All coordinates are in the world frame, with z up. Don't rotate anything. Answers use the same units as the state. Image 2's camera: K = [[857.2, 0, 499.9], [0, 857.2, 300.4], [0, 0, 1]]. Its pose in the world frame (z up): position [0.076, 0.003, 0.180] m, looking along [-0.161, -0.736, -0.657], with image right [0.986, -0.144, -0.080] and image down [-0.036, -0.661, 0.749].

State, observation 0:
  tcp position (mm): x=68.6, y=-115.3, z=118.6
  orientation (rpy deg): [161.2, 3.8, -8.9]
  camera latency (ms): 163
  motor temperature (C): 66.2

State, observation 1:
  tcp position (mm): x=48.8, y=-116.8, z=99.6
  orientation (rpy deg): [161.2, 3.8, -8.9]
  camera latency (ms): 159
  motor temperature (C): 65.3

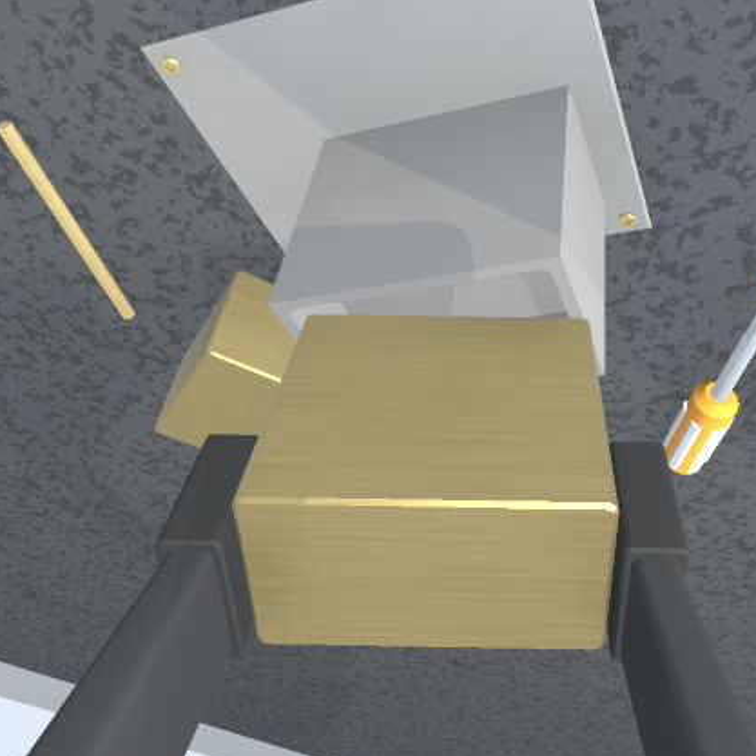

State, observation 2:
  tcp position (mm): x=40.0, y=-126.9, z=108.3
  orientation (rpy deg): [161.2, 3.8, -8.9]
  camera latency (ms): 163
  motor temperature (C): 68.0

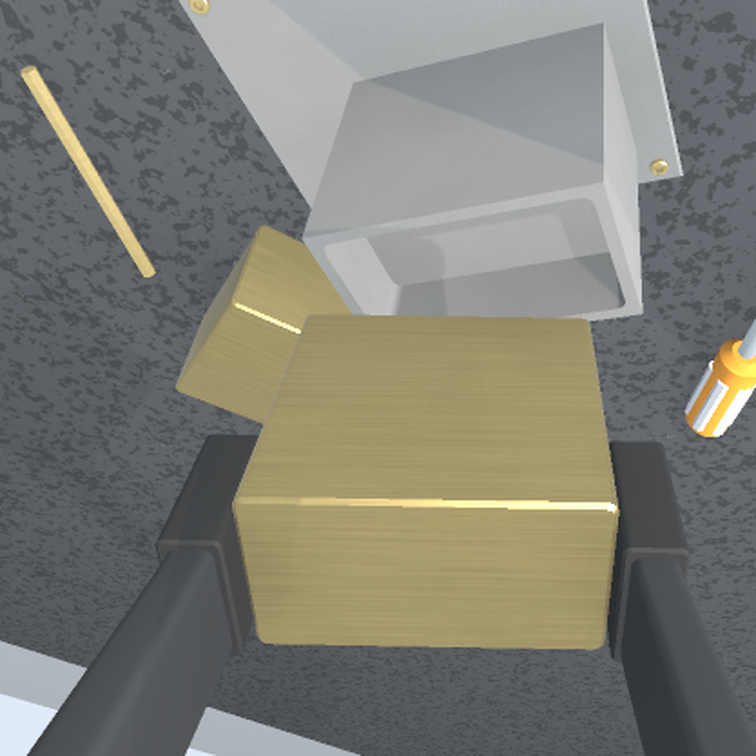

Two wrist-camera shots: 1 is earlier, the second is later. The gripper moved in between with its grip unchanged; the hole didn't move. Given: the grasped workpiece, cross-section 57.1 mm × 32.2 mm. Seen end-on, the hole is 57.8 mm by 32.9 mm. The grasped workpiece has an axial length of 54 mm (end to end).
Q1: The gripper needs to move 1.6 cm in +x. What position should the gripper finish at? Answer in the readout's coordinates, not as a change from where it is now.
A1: x=56.0, y=-126.9, z=108.3
